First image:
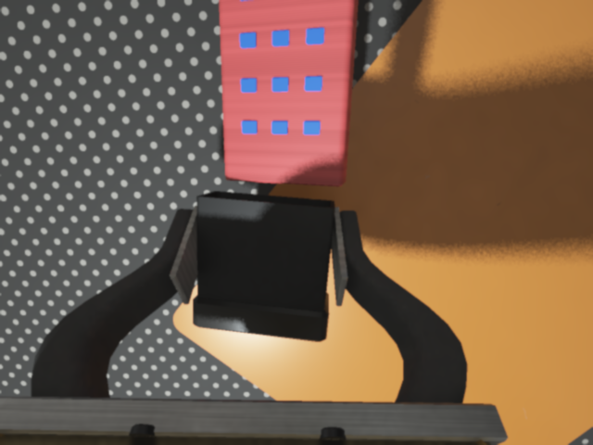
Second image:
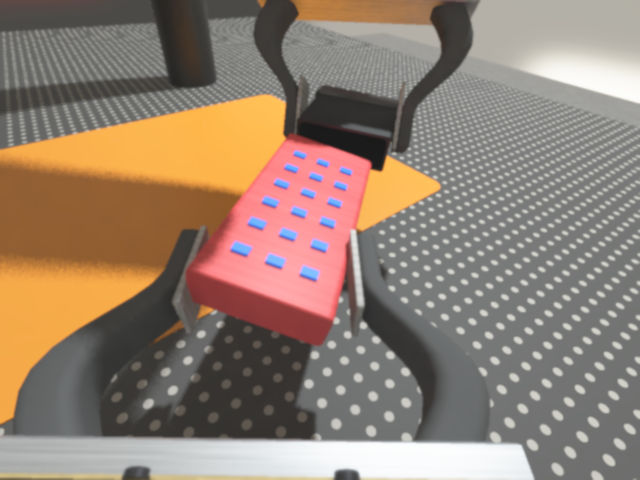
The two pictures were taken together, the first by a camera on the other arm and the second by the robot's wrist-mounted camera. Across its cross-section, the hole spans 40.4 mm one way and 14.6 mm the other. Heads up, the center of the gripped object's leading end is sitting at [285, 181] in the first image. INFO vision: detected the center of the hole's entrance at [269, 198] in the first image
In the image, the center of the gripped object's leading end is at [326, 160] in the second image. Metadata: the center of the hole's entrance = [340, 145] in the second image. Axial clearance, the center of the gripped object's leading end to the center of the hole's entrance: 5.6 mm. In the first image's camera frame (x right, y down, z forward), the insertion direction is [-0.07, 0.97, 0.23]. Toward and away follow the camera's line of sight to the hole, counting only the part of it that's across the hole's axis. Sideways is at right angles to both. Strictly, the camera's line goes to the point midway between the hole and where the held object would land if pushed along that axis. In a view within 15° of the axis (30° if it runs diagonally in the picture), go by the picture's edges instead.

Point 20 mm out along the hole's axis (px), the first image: [272, 135]
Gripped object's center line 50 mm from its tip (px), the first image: [288, 12]
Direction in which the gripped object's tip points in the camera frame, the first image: [-0.02, 0.96, 0.27]
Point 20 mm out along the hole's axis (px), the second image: [329, 166]
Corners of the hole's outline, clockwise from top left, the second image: [299, 120], [387, 139], [380, 169], [297, 150]
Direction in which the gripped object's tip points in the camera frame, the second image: [0.23, -0.64, 0.74]
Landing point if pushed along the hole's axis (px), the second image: [329, 154]
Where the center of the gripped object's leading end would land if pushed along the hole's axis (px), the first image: [284, 197]
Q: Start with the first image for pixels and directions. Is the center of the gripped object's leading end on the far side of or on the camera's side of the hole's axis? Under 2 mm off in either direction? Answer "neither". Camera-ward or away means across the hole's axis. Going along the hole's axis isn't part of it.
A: Far side
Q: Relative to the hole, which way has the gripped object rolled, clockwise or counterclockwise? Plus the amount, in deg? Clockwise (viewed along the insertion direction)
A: Clockwise, 9°
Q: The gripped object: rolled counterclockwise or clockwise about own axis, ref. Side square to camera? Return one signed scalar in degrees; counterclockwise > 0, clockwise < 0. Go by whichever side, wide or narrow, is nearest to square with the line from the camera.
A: -16
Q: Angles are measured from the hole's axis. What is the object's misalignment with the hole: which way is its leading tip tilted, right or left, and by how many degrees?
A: Right, 3 degrees
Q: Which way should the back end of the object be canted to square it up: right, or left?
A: It should be canted right.
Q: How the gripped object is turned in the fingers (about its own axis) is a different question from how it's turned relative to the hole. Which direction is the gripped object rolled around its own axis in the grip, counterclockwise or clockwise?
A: Clockwise
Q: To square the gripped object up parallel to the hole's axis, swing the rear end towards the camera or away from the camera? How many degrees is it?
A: Away, 2°
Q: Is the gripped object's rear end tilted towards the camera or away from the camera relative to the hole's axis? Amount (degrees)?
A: Towards, 2°
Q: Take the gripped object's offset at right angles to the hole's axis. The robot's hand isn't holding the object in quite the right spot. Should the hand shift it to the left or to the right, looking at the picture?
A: It should shift it to the left.
